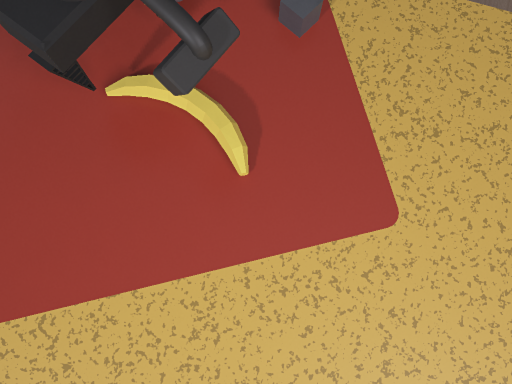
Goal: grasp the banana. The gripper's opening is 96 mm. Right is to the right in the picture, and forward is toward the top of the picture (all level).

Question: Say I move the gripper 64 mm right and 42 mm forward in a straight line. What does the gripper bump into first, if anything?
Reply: Nothing
